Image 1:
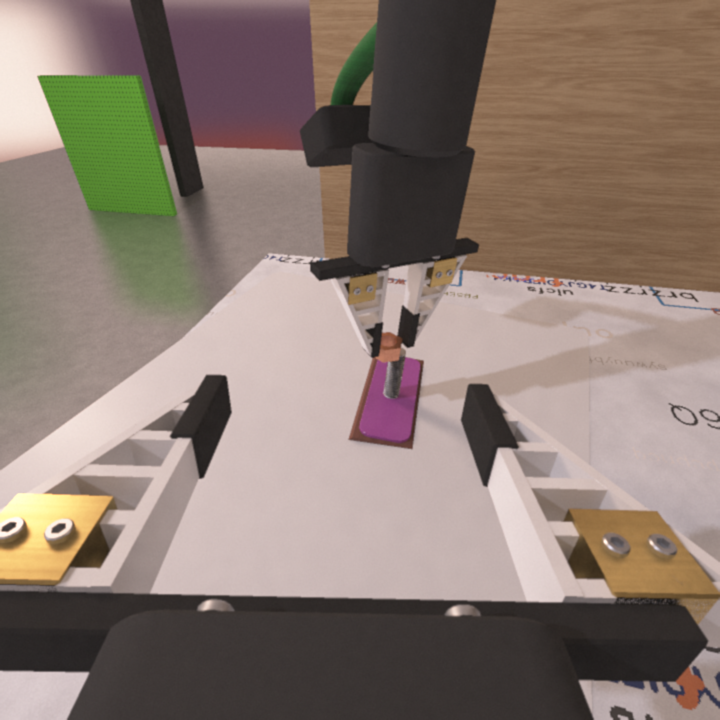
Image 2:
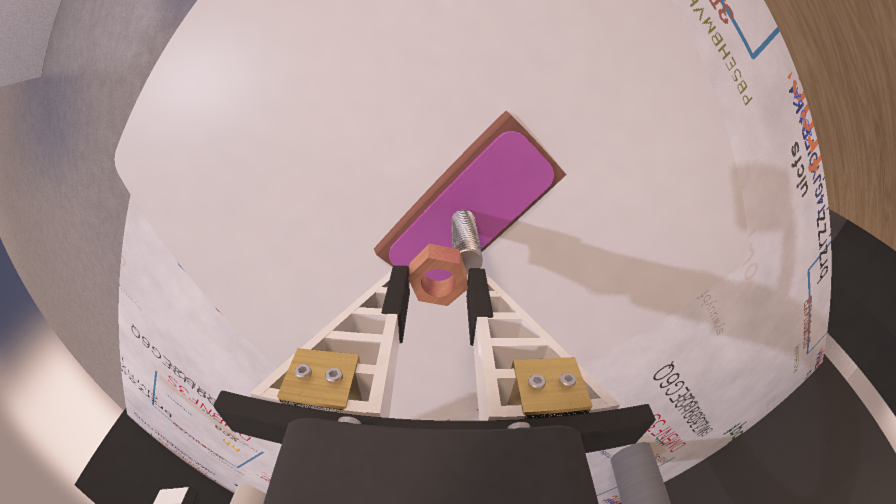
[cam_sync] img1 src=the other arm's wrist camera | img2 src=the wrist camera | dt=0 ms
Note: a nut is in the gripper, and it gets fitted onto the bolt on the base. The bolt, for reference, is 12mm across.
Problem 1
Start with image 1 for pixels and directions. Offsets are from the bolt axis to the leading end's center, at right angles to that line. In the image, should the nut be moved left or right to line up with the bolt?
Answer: Right
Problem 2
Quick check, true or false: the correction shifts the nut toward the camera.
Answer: False
